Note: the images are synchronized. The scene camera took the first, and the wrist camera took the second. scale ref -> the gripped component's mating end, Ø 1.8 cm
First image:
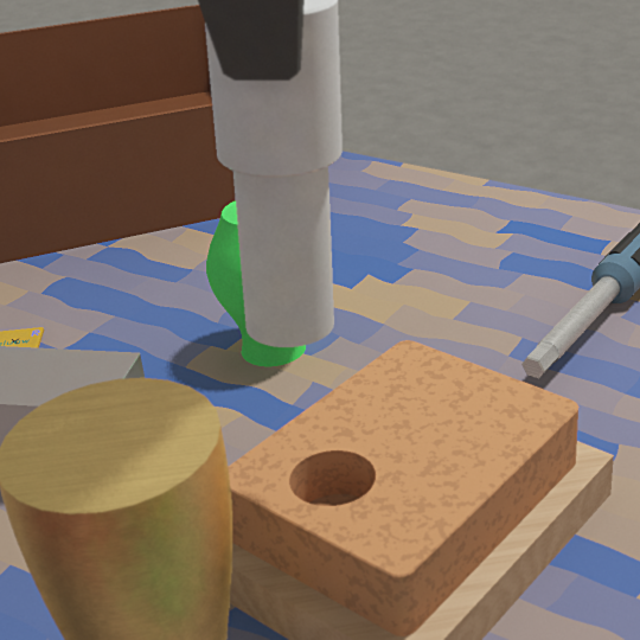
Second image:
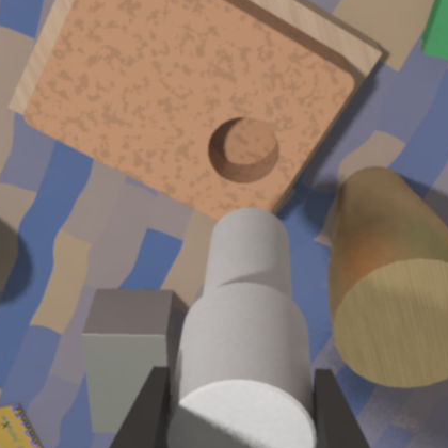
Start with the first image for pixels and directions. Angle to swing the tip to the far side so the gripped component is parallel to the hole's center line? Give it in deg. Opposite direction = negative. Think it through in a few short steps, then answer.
If it were straight, the gripped component would be seen about 59° from end-on
It's seen about 60° from end-on
Its rear end leans 60 - 59 = 1° to the far side, so its tip points to the near side
Final answer: 1
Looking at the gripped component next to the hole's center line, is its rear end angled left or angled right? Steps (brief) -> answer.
Tip at (290, 324)
30 mm back along its center line: (282, 189)
If it were straight, that would be at (275, 190)
The difference has a component of 6.8 px right
At about 5.24 px/mm, that's 6.8 / 5.24 = 1.3 mm
Its rear end leans asin(1.3 / 30) = 2° that way, so its tip points left
Final answer: right
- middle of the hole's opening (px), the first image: (332, 477)
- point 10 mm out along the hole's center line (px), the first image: (329, 441)
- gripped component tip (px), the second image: (249, 243)
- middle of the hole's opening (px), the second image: (243, 151)
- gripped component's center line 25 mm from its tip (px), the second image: (247, 300)
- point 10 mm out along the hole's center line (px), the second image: (243, 166)
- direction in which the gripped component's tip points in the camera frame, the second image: [0.03, -0.47, 0.88]
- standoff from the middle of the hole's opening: 41.3 mm
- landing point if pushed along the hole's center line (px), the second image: (250, 169)
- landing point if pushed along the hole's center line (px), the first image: (307, 481)
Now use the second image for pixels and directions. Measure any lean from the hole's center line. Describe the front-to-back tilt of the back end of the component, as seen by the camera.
Leaning toward the camera
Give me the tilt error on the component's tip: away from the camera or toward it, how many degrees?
Away from the camera, 2°
